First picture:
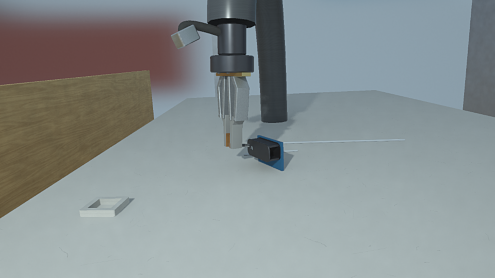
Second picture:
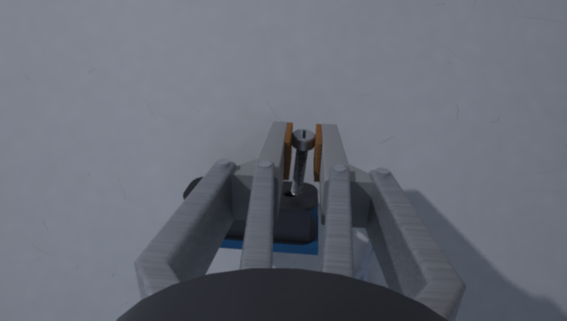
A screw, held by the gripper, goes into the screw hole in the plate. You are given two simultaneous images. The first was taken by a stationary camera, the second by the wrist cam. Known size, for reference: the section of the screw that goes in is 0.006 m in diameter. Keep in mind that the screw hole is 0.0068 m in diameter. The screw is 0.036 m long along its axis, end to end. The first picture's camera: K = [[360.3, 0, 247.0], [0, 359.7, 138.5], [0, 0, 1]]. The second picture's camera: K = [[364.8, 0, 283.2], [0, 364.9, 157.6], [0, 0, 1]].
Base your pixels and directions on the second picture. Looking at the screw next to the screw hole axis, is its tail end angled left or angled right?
Right

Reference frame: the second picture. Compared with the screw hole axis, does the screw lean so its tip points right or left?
Left

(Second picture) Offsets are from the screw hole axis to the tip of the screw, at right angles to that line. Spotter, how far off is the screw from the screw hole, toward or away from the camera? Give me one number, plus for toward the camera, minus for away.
+4.3 mm

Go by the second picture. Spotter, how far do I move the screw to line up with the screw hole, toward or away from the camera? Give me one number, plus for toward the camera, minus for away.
-4.3 mm

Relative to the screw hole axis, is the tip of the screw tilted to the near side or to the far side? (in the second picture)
Far side

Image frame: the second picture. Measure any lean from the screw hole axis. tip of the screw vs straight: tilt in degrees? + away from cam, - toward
+10.2°

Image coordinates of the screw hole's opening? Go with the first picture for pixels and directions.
(251, 147)

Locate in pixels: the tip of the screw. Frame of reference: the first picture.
(248, 145)

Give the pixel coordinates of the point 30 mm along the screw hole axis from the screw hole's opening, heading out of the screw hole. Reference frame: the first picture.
(236, 150)

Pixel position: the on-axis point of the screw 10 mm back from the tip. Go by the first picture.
(243, 145)

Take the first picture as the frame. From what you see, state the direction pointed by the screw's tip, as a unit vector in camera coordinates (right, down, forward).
[0.90, 0.04, 0.44]

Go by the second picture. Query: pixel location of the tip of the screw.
(296, 192)

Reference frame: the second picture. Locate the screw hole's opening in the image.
(290, 193)

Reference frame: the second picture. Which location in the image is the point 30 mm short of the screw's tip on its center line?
(302, 144)

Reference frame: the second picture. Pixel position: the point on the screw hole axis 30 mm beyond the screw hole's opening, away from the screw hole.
(292, 142)

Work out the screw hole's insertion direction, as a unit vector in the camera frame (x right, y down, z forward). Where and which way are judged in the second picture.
[-0.03, 0.92, 0.40]

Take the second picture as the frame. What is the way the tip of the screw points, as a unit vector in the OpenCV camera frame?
[-0.08, 0.83, 0.55]

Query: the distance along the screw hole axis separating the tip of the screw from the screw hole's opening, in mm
3.3 mm

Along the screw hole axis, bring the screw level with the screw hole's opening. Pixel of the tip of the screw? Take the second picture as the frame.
(296, 197)

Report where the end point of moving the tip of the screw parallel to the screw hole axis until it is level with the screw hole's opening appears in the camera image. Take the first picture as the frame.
(250, 145)

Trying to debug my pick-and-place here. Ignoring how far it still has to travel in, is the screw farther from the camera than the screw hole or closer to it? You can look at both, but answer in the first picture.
Farther

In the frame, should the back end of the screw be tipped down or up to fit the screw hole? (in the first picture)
down
